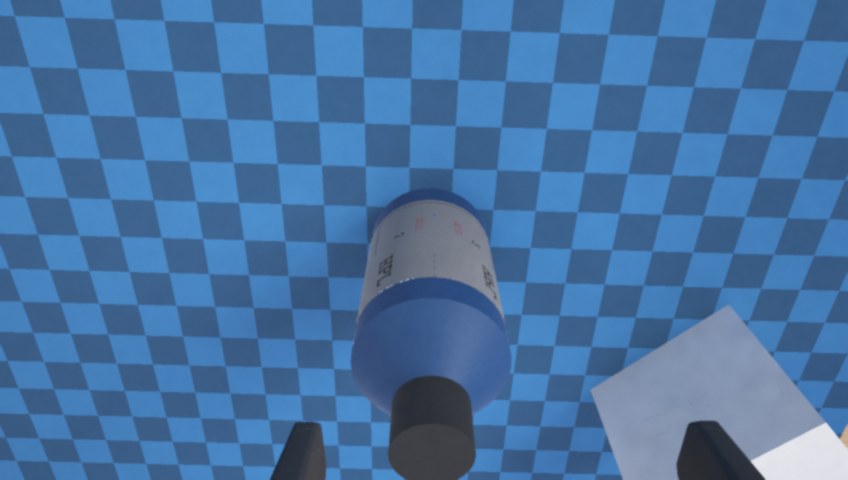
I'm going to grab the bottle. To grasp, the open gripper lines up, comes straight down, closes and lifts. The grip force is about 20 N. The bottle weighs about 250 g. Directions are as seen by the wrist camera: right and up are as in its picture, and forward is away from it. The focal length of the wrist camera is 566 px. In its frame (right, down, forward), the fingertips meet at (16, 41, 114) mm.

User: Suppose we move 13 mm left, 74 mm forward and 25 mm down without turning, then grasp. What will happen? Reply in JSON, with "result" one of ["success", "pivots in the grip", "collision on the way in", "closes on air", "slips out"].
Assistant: {"result": "success"}
